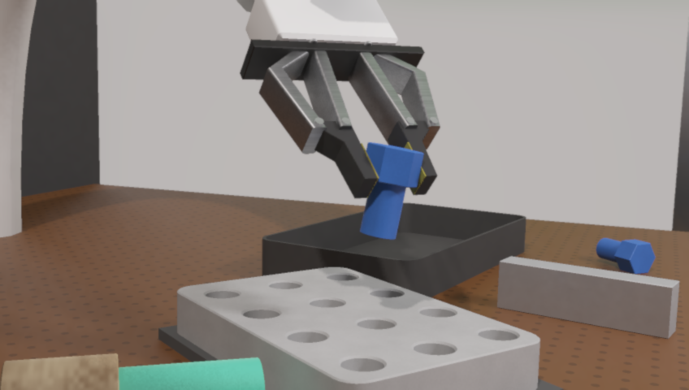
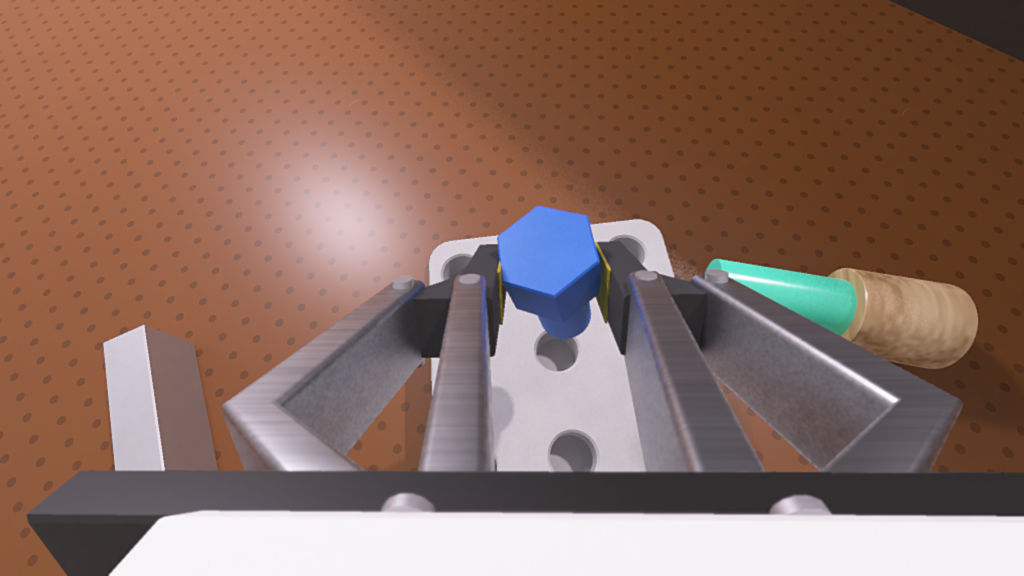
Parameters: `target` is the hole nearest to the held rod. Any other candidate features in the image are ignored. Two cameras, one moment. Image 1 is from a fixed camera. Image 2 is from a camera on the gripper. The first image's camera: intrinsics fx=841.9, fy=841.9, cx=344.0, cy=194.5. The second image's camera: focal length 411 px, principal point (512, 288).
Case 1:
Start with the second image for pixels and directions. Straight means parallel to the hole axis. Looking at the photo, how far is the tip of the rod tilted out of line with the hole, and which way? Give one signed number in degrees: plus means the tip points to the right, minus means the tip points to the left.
10°
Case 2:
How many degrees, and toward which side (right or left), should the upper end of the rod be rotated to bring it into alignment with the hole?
10° to the right
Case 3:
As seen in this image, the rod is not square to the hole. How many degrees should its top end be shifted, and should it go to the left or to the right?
10 degrees, to the right
